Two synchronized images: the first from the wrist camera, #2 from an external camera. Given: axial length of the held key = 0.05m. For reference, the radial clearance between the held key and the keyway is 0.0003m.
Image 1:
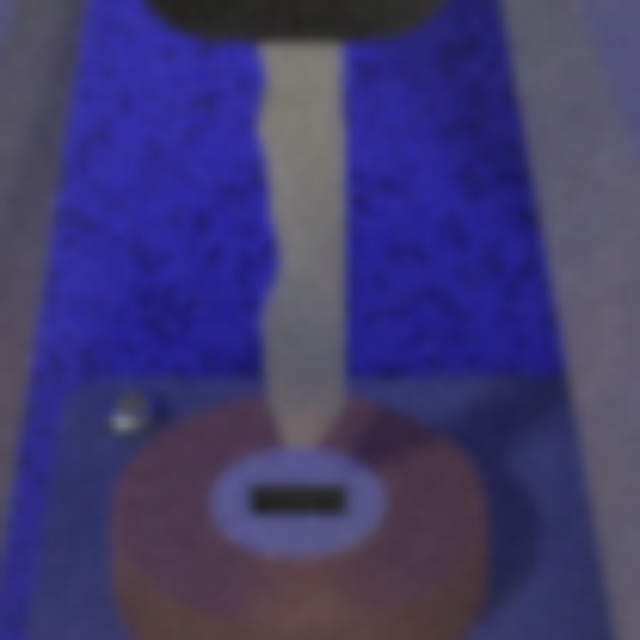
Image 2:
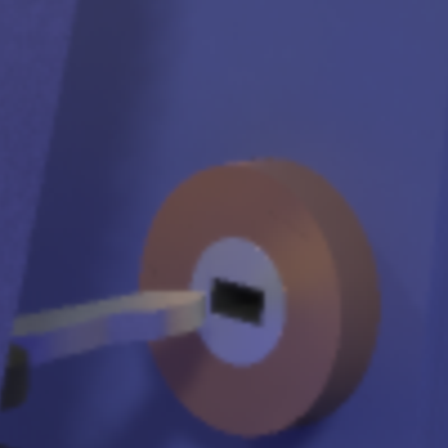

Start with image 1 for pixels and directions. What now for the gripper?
It's lined up and straight, so guide it straight in.
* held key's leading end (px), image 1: [300, 434]
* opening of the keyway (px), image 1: [298, 500]
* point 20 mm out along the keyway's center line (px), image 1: [295, 231]
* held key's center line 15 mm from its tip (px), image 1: [298, 231]
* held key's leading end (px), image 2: [198, 307]
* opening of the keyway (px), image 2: [237, 301]
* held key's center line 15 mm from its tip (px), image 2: [85, 329]
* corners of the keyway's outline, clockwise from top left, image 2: [212, 276], [265, 290], [262, 326], [210, 312]
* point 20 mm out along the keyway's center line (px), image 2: [87, 331]
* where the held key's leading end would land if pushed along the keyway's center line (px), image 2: [235, 299]
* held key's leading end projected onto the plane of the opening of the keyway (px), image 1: [301, 502]
